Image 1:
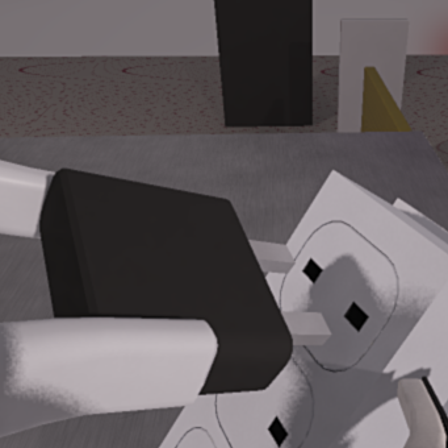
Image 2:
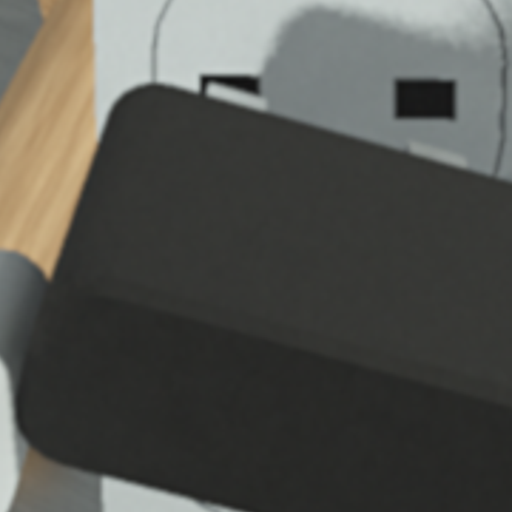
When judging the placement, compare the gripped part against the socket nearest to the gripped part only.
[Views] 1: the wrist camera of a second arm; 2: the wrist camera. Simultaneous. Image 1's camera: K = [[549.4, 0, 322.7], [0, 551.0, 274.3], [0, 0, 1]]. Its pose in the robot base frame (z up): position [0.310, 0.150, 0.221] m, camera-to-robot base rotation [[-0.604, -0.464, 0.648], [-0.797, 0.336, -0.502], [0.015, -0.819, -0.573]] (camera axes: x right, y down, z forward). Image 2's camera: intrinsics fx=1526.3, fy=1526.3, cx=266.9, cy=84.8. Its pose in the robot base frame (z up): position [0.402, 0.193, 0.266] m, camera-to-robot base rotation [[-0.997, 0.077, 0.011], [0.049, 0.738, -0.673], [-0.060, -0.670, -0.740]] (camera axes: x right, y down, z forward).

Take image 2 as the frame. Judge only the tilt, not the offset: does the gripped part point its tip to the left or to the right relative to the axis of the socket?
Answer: left
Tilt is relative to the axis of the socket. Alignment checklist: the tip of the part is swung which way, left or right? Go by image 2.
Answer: left
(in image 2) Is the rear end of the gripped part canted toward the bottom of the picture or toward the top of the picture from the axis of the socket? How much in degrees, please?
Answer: 12° down
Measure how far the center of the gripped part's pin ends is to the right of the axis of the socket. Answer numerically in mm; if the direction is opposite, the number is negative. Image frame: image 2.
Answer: +1.2
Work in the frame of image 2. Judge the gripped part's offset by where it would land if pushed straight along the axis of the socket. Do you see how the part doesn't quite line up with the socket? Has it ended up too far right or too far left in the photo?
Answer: It's ended up too far right.
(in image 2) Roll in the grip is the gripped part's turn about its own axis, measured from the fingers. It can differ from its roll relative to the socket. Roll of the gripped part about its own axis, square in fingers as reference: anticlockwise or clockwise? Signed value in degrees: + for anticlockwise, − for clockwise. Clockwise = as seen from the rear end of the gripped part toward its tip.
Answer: -17
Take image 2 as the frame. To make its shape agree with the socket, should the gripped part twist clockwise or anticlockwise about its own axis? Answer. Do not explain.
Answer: anticlockwise
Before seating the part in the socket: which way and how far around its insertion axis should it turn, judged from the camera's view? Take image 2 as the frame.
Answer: counterclockwise 17°
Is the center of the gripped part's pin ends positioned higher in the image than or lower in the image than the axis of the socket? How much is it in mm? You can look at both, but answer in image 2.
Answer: 2.2 mm lower
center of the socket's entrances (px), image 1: [333, 292]
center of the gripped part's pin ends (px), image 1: [305, 292]
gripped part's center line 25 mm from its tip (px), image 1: [214, 286]
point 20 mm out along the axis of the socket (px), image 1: [274, 270]
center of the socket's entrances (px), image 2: [326, 96]
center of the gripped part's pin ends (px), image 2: [332, 134]
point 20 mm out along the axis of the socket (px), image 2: [313, 136]
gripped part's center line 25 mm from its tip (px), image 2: [330, 247]
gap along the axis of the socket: 9.1 mm
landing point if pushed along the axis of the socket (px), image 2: [337, 116]
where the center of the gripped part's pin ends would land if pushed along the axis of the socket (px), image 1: [330, 301]
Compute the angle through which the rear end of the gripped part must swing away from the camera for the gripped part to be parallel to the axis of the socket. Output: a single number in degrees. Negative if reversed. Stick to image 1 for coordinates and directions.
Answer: -1
